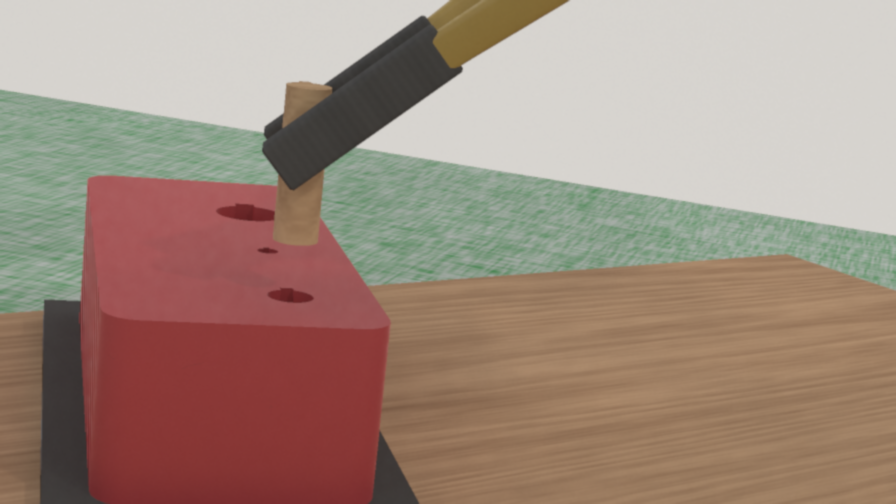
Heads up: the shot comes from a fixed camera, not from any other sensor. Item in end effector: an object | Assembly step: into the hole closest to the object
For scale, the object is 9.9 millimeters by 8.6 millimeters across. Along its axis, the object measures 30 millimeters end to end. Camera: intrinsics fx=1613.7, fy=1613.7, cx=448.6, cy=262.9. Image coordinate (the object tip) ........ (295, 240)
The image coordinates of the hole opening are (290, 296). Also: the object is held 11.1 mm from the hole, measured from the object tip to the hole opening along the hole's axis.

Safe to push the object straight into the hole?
Yes. It's lined up and straight, so guide it straight in.
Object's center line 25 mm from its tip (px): (307, 110)
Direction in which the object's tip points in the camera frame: [-0.11, 0.97, 0.24]
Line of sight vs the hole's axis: 74.6 deg
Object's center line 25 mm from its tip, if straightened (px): (307, 110)
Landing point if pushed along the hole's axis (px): (290, 296)
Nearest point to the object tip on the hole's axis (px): (295, 240)
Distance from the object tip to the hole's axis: 0 mm
